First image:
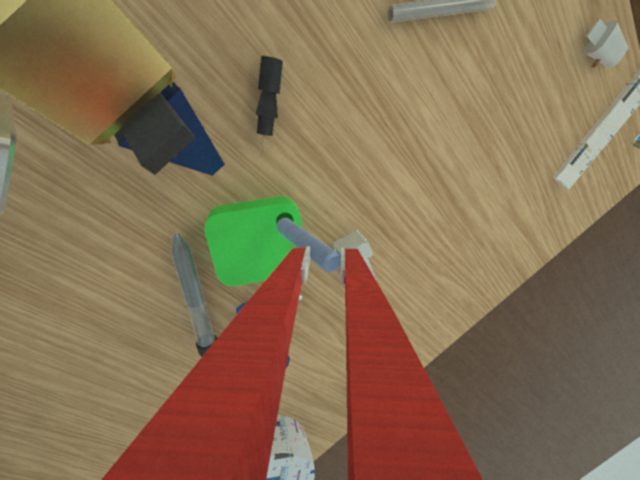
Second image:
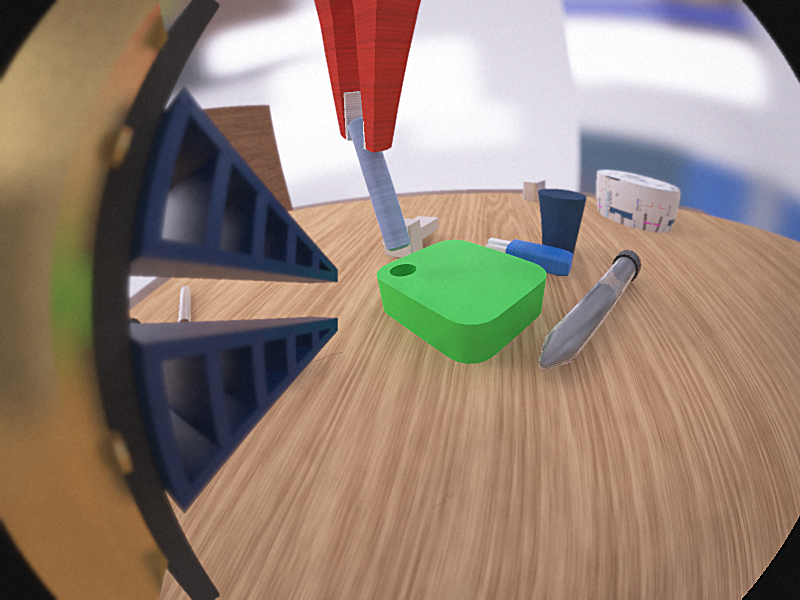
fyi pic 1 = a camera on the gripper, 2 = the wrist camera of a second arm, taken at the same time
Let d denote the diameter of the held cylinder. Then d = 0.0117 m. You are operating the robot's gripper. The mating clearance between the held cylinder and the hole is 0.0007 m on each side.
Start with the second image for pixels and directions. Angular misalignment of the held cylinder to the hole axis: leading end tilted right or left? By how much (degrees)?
right, 8°
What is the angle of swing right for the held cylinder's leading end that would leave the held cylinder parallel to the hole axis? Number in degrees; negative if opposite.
-8
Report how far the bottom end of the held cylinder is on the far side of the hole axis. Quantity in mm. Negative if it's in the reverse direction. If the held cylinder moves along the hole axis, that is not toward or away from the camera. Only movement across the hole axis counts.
-3.0
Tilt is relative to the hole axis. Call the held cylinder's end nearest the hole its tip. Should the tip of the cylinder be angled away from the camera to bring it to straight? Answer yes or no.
yes
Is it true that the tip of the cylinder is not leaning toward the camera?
No
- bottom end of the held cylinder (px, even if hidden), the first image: (283, 225)
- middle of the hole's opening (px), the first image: (284, 220)
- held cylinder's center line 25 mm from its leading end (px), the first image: (300, 238)
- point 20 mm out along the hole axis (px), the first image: (288, 231)
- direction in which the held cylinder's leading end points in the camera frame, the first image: [-0.52, -0.36, 0.78]
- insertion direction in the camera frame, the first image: [-0.23, -0.41, 0.88]
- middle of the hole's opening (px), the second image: (403, 269)
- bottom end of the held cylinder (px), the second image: (399, 248)
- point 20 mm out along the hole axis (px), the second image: (397, 230)
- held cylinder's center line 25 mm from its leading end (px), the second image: (383, 195)
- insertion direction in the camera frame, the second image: [0.14, 0.84, 0.53]
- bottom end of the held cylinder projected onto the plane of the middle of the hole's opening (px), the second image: (403, 272)
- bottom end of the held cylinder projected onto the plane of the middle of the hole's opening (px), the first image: (281, 219)
